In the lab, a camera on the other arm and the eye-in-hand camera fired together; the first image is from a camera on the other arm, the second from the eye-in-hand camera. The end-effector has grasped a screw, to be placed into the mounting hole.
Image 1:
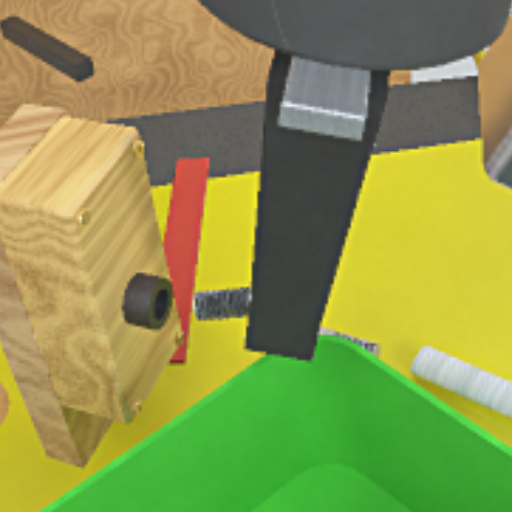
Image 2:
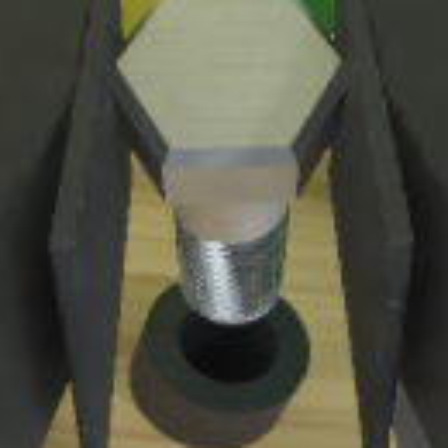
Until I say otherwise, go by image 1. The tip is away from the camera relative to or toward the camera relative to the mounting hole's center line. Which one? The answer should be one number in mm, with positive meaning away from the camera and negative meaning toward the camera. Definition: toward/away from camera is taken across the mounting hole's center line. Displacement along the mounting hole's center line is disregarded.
1.5
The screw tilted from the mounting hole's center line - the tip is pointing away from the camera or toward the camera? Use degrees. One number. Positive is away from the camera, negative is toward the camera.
-2
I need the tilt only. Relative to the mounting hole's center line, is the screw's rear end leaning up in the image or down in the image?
Up
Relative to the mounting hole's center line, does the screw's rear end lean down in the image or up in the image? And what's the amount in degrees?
Up, 17°
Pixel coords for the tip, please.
(198, 306)
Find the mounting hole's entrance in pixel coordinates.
(161, 304)
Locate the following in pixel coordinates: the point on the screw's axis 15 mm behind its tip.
(242, 302)
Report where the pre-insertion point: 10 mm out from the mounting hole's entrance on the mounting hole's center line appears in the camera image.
(188, 310)
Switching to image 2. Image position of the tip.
(232, 279)
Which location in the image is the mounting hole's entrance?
(228, 340)
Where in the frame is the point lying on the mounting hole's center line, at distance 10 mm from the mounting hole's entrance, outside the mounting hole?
(251, 291)
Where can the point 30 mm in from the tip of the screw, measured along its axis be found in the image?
(229, 122)
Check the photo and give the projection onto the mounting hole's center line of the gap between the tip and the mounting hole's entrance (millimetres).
12.3 mm
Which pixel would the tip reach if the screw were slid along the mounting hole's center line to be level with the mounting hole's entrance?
(204, 340)
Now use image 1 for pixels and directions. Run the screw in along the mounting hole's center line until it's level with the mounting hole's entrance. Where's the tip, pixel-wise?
(164, 298)
